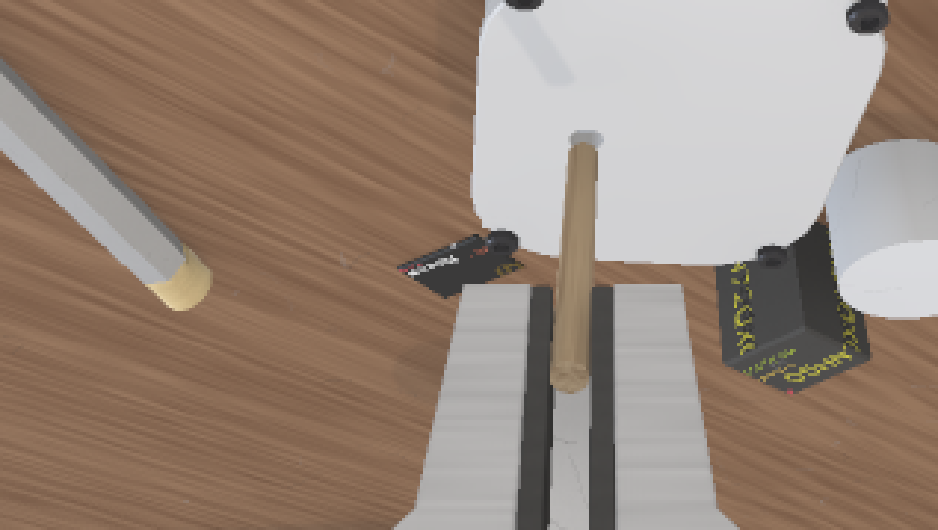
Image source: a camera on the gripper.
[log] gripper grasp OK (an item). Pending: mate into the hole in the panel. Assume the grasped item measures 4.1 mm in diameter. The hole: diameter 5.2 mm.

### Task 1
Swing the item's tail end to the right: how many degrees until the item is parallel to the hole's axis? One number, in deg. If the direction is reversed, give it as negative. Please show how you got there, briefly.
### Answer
Tip at (583, 155)
30 mm back along its center line: (574, 302)
If it were straight, that would be at (580, 371)
The difference has a component of 6.6 px to the left
At about 8.7 px/mm, that's 6.6 / 8.7 = 0.8 mm
Its tail end leans asin(0.8 / 30) = 2° that way, so its tip points to the right
Final answer: 2
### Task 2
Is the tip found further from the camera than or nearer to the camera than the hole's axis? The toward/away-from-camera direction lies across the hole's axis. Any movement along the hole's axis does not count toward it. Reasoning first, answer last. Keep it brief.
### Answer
Tip at (583, 155), hole at (586, 139)
Gap along the axis ≈ 9.6 mm
Pushed straight in, it lands at (583, 99)
Its miss has a component of 40.7 px nearer to the camera
Scale that way ≈ 4.11 px/mm
Offset = 40.7 / 4.11 = 9.9 mm
Final answer: nearer
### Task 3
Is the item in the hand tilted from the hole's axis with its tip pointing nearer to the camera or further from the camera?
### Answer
further
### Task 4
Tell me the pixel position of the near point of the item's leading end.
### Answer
(583, 142)
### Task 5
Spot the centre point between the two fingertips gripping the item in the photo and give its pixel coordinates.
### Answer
(573, 320)
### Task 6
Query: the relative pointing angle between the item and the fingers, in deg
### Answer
16°
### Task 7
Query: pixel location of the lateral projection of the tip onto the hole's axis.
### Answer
(585, 195)
